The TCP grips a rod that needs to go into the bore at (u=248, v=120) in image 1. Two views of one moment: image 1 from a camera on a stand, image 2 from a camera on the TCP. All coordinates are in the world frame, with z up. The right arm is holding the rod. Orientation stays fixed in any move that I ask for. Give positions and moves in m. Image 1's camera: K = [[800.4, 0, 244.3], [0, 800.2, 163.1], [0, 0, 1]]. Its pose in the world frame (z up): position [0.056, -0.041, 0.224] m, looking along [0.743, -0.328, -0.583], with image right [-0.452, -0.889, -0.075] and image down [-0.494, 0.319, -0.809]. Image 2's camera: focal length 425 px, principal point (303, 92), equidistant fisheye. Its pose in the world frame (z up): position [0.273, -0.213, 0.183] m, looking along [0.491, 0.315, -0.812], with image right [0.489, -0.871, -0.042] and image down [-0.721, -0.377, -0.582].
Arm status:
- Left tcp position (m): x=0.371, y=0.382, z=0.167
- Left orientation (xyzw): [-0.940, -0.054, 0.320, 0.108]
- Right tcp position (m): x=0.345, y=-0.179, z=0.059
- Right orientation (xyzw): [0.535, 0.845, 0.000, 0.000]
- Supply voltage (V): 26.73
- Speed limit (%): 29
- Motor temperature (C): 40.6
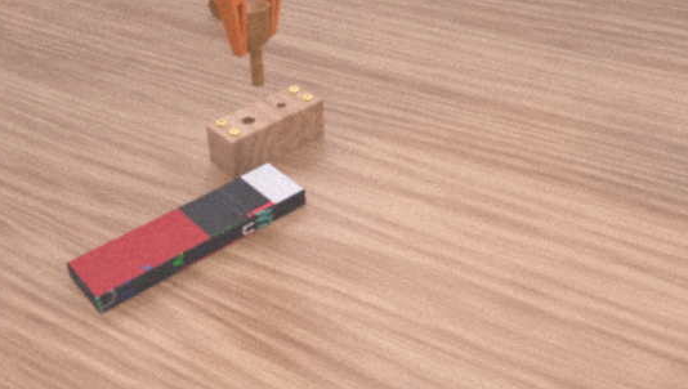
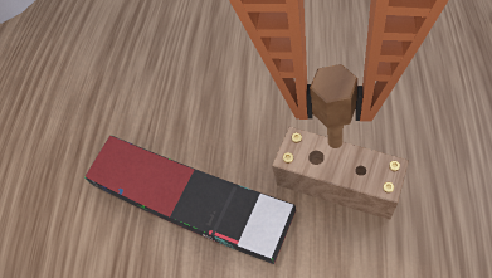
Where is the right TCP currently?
x=0.345, y=-0.179, z=0.059
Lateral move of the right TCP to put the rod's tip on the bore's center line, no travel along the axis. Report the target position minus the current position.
x=-0.002, y=0.007, z=0.000
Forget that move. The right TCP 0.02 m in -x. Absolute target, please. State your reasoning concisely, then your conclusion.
Now at x=0.345, y=-0.179, z=0.059
Move by x=-0.020, y=0.000, z=0.000
x: 0.345 - 0.020 = 0.325
y: -0.179 + 0.000 = -0.179
z: 0.059 + 0.000 = 0.059
Answer: x=0.325, y=-0.179, z=0.059
